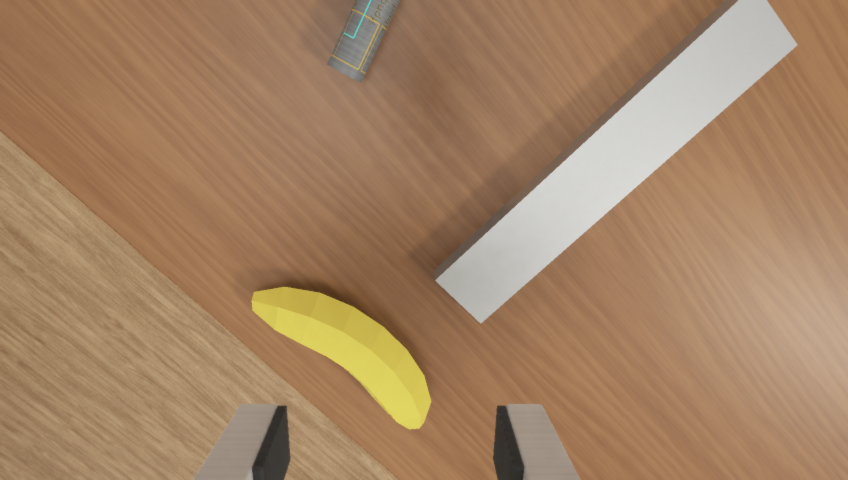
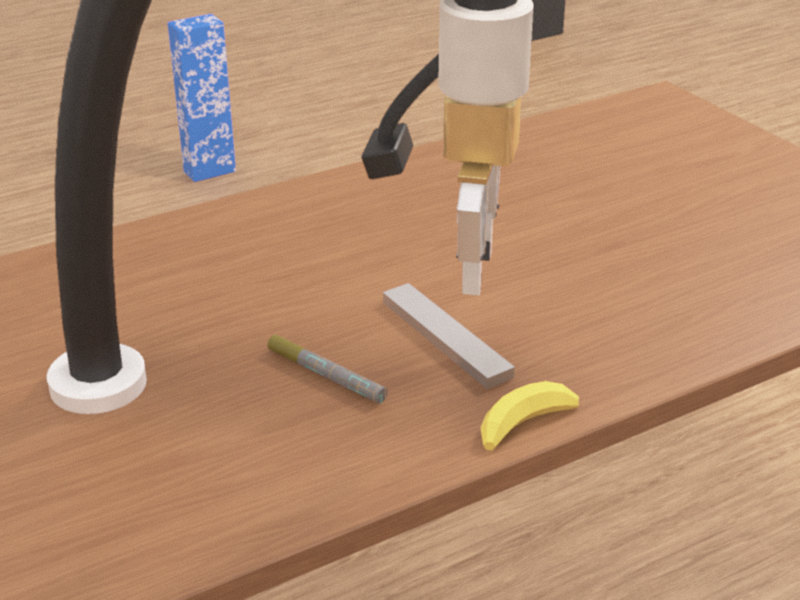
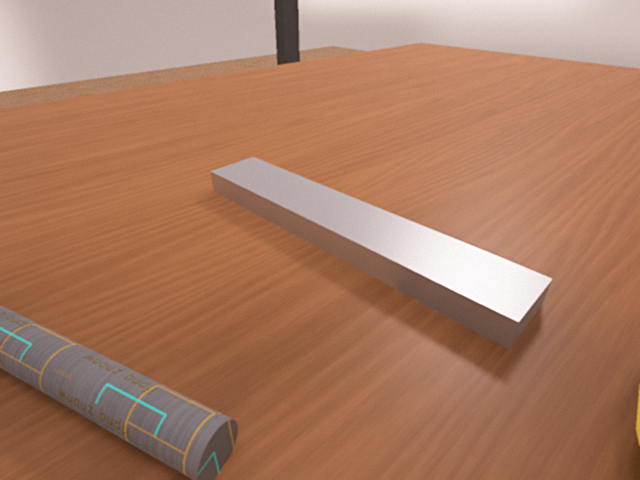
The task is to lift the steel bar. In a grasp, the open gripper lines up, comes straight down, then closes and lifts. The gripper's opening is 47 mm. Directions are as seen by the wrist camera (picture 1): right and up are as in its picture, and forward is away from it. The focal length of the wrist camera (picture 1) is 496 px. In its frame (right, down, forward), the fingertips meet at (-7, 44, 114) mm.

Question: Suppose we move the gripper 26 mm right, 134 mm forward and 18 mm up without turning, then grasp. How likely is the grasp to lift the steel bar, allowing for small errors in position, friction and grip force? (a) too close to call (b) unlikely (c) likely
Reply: b

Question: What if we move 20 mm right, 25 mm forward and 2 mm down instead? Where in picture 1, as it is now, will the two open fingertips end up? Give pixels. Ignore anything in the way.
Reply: (386, 404) and (554, 404)

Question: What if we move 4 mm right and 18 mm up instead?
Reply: (305, 354) and (511, 354)

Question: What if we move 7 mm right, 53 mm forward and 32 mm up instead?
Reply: (351, 274) and (491, 276)

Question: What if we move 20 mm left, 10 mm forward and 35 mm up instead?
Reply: (218, 276) and (408, 278)

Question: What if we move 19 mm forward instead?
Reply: (308, 403) and (484, 404)

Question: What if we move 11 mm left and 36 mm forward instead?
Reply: (284, 385) and (440, 385)
